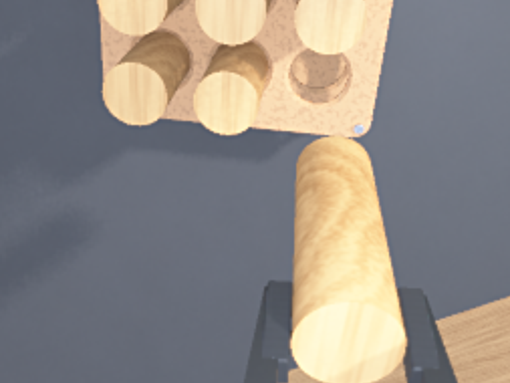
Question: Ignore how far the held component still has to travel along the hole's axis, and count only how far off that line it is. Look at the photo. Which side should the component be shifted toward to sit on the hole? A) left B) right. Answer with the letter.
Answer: A
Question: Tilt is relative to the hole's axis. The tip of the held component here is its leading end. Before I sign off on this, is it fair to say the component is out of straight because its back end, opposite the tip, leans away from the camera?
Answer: Yes
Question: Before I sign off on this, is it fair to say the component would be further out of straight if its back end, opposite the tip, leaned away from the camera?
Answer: Yes
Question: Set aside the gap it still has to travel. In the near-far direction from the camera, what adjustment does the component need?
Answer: Move it nearer the camera.
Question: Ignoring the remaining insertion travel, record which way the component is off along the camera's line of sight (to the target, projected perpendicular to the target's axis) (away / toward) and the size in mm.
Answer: Away, 8.7 mm
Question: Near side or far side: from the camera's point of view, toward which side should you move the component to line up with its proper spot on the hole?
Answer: Near side
